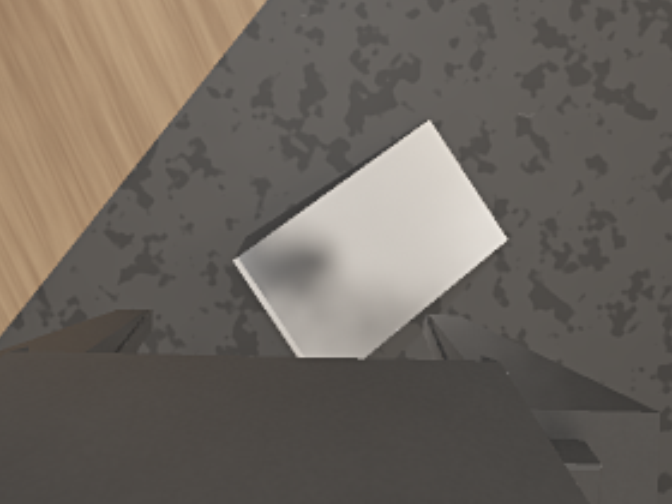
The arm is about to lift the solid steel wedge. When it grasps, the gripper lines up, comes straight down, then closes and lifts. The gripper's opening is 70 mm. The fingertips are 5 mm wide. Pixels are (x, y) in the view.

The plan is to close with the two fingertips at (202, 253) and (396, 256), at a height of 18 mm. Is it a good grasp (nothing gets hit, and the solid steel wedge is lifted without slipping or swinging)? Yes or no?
No
